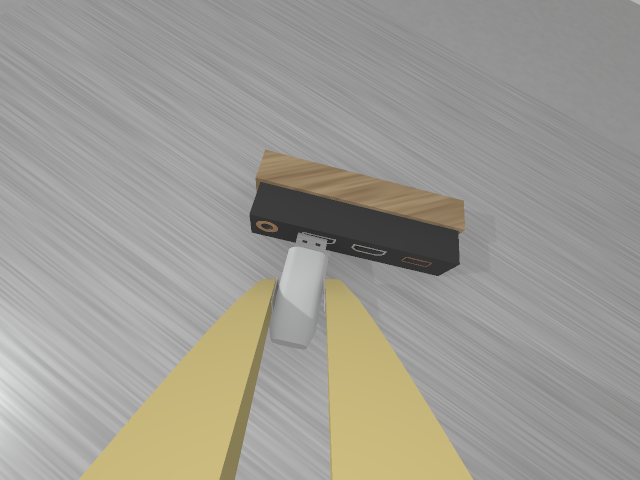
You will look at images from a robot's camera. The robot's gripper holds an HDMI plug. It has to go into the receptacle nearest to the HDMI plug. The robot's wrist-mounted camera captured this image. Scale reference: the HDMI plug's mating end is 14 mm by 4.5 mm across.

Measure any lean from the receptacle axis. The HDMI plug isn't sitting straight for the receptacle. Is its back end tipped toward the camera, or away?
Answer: Toward
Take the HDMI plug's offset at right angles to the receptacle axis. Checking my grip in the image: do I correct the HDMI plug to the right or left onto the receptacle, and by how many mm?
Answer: Right, 3 mm
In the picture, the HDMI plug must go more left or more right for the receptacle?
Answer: More right
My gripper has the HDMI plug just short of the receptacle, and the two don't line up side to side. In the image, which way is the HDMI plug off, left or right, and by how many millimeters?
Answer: Left, 3 mm
